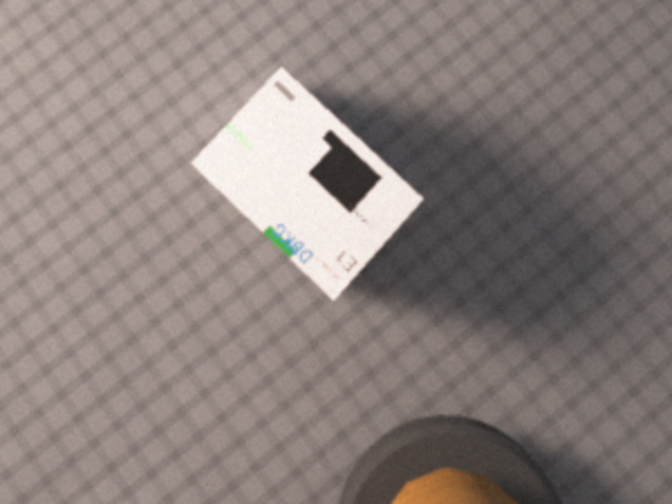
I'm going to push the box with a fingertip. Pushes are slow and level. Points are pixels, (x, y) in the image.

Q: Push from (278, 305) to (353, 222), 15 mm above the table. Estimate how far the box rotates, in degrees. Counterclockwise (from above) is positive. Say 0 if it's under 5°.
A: 40
